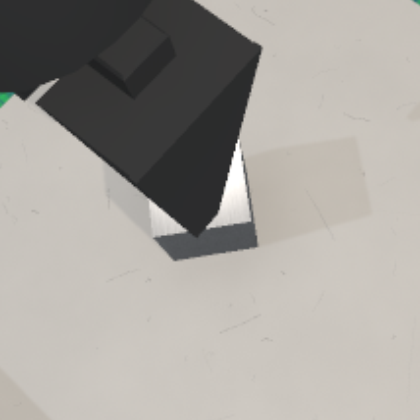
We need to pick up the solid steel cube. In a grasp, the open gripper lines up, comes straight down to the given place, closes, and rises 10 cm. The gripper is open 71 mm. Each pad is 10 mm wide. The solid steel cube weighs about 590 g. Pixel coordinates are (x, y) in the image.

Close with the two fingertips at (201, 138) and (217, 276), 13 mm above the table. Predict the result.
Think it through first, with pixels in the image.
Way in: clear.
The fingers overlap it by 29 mm from their tips.
Width at the pads: 41 mm
Once gripped, the pads press on it head-on.
Weight: about 590 g
Center of mass: (204, 199), 1 mm horizontally from the middle of where it's gripped
The pads can hold that.
Answer: It's held firmly, and lifts cleanly.
